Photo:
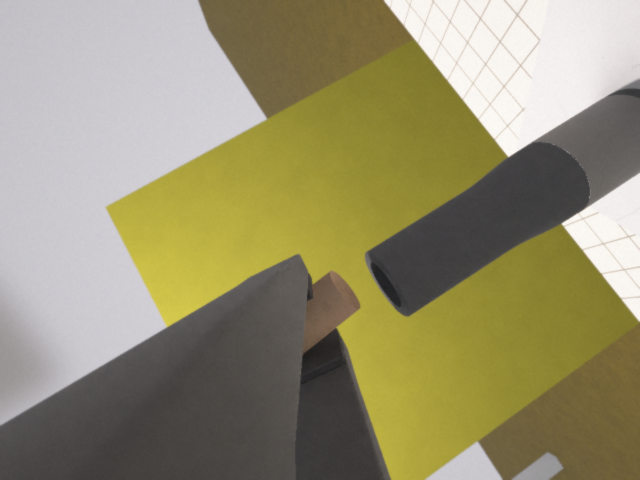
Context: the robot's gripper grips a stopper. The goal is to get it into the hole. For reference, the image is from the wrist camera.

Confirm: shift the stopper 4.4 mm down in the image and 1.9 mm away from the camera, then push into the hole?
No. Swing the stopper's back end 5 degrees up in the image and 21 degrees toward the camera, pivoting on its tip. Then make that move, and guide it straight in.
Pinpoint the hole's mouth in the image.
[385, 284]
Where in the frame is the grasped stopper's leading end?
[345, 289]
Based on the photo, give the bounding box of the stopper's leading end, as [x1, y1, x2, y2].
[329, 270, 360, 309]
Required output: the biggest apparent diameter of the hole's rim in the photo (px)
53 px
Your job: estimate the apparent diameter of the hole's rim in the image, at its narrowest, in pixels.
11 px
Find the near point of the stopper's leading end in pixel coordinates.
[340, 292]
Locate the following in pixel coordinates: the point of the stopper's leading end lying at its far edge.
[349, 286]
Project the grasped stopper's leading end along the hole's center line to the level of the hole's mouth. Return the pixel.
[377, 269]
